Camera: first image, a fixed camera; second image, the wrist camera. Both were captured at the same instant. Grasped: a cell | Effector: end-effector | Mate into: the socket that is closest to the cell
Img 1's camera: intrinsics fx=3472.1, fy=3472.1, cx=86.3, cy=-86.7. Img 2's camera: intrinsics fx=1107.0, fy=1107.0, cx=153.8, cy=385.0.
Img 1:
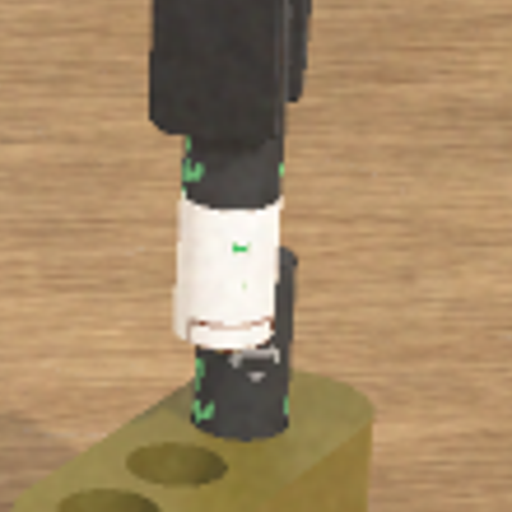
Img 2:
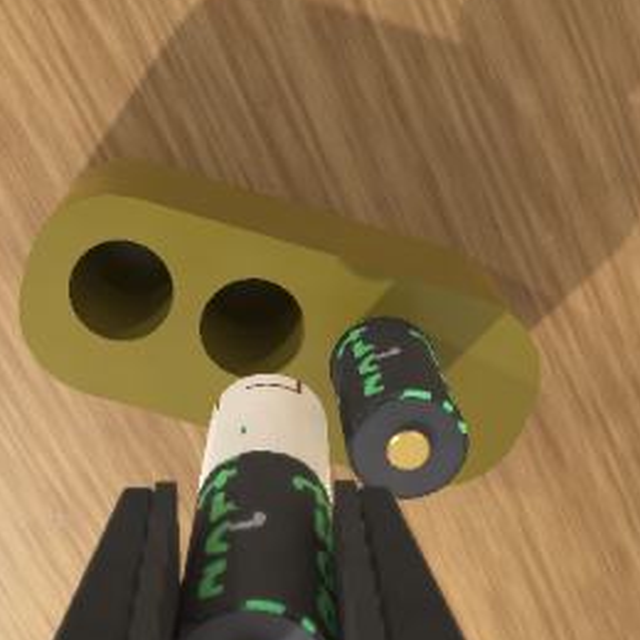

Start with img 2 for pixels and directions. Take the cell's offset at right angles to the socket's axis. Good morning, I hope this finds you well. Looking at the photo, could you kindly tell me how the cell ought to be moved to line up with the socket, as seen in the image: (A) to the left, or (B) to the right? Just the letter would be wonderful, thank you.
A
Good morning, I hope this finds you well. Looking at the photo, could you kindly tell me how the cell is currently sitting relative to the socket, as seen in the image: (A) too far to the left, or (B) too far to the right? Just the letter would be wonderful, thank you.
B
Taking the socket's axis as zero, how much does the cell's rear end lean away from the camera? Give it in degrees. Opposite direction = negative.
+0.6
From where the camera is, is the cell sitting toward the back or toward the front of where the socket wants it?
back
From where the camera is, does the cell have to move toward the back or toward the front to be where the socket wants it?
front
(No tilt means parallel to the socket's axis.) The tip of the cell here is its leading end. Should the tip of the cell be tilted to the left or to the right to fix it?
The tip should be tilted to the left.
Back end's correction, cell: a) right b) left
a
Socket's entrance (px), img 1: [176, 464]
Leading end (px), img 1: [222, 330]
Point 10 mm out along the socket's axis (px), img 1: [179, 401]
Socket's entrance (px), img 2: [252, 329]
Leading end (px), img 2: [268, 425]
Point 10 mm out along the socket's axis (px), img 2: [252, 353]
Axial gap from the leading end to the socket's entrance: 21.0 mm
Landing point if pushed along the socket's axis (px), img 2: [266, 365]
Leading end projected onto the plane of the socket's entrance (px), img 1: [215, 464]
